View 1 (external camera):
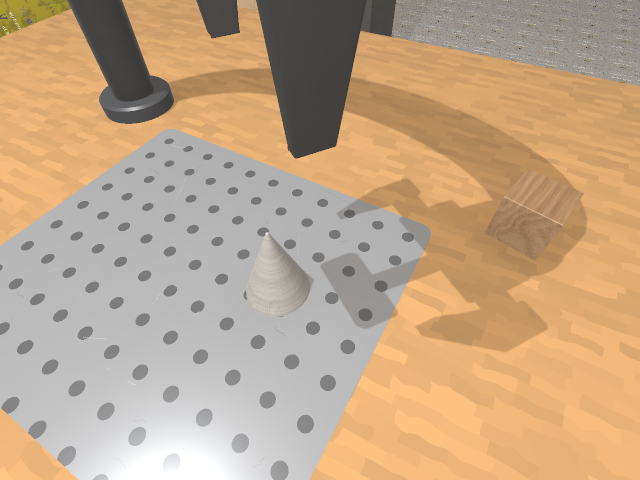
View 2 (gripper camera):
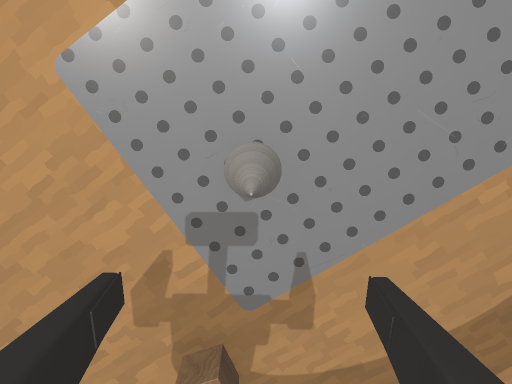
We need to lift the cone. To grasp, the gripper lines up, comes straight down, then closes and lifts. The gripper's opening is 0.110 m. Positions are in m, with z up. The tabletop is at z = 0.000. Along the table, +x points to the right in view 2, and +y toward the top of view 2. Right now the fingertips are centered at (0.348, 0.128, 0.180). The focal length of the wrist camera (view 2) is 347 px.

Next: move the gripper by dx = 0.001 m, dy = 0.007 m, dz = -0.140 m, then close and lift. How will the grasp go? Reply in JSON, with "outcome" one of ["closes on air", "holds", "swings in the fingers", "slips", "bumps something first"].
{"outcome": "holds"}

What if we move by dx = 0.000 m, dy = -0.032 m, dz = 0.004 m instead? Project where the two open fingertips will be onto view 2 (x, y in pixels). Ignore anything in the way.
(128, 351) and (362, 355)

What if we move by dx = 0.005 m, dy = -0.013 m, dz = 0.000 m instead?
(137, 311) and (375, 315)

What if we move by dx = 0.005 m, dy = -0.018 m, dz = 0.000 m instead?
(138, 321) and (374, 325)

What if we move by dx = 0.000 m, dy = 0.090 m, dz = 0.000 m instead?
(95, 78) and (389, 83)

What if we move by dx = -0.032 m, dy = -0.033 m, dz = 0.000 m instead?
(64, 346) and (293, 350)

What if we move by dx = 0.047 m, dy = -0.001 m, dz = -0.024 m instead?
(230, 262) and (442, 266)

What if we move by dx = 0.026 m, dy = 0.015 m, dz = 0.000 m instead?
(177, 258) and (428, 262)

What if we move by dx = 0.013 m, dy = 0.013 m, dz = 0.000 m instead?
(148, 262) and (398, 266)
